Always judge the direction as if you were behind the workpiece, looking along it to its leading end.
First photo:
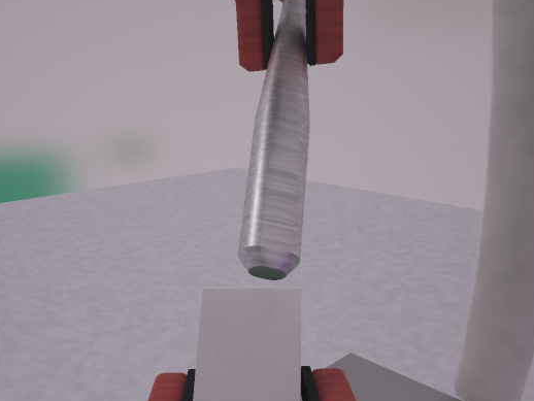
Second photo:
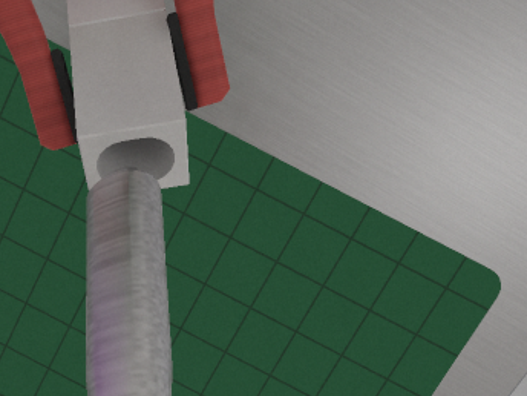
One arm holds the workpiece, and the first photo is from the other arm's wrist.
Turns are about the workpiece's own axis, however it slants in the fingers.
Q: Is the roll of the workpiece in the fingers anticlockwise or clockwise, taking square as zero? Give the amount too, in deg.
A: anticlockwise, 27 degrees
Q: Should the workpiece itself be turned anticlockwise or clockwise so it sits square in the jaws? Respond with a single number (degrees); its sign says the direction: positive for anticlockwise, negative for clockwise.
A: -27
